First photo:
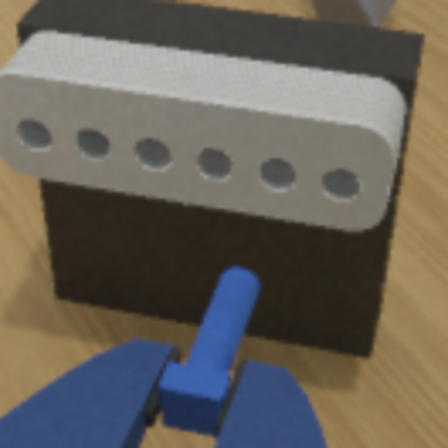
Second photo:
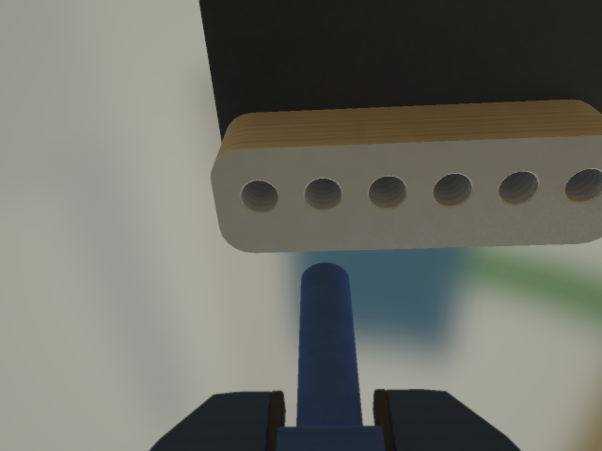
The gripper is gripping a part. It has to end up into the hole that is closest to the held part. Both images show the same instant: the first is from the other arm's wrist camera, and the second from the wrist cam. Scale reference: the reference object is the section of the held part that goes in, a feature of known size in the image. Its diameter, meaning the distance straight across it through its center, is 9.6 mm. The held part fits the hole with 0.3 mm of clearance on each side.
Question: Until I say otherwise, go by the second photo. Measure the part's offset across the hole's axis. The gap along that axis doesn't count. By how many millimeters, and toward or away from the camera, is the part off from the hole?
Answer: 4.6 mm toward the camera.

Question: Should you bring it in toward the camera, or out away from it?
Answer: Out away from it
